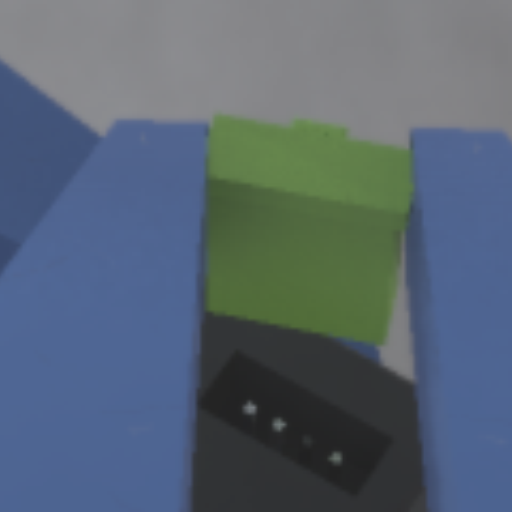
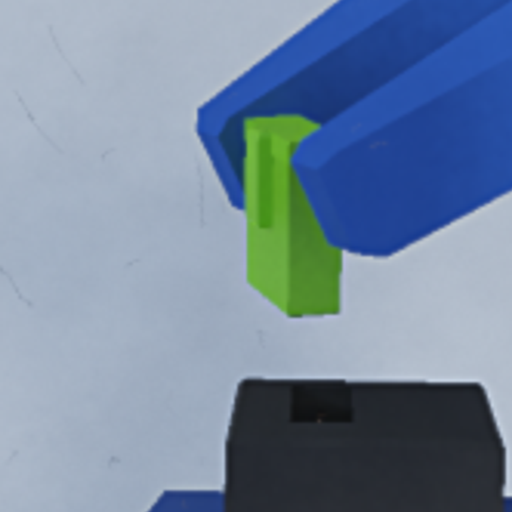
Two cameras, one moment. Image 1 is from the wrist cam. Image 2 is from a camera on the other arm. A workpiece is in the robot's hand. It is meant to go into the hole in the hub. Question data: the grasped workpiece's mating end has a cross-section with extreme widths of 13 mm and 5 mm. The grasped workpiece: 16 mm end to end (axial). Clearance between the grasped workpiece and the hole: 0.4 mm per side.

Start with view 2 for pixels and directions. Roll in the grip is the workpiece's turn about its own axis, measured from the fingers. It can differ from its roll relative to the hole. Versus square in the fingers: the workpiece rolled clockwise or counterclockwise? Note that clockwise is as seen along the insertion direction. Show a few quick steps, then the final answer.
Across its leading end, its midline runs from [266, 301] to [318, 297]
Square in the fingers, that would run from [268, 302] to [315, 296]
So it's rolled about 11° clockwise
=> Clockwise
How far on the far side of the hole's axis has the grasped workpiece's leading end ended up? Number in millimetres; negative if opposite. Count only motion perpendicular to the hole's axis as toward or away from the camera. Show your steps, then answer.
View 2: leading end at [292, 299], hole at [321, 403]
View 1: leading end at [302, 302], hole at [294, 422]
Let g be the gap along the axis, d the offset away from view 2's camera, and s the offset to the right in view 2
s ≈ -2.9 mm
In view 2 it looks 9.5 mm out along the axis: 0.97 g + 0.24 d = 9.5
In view 1 it looks -0.7 mm across the axis (right is positive): 0.92 d - 0.39 s = -0.7
Solving: g = 10.3 mm, d = -2.0 mm
=> -2.0
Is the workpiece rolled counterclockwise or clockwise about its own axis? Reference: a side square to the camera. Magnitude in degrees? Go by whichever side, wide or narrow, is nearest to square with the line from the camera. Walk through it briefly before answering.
Across its leading end, its midline runs from [266, 301] to [318, 297]
Square to the camera, that would run from [265, 299] to [319, 299]
So it's rolled about 18° counterclockwise
=> Counterclockwise, 18 degrees
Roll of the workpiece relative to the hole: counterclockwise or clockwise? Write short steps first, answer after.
Across its leading end, its midline runs from [266, 301] to [318, 297]
Matched to the hole, that would run from [265, 299] to [319, 300]
So it's rolled about 19° counterclockwise
=> Counterclockwise
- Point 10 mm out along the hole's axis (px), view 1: [305, 347]
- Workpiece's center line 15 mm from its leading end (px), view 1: [309, 171]
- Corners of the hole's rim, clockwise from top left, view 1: [236, 349], [394, 439], [355, 497], [195, 405]
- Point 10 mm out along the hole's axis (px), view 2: [323, 299]
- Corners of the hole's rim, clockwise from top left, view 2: [292, 386], [351, 387], [353, 423], [289, 421]
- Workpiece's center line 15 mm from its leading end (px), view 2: [294, 138]
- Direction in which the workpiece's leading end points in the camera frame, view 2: [-0.01, 0.97, 0.23]
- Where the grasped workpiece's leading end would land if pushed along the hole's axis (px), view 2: [290, 408]
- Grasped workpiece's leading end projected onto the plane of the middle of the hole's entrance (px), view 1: [291, 381]
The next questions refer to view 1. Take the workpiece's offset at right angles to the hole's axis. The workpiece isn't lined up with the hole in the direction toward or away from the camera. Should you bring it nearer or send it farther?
Nearer
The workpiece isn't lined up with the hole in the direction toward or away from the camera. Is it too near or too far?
Too far
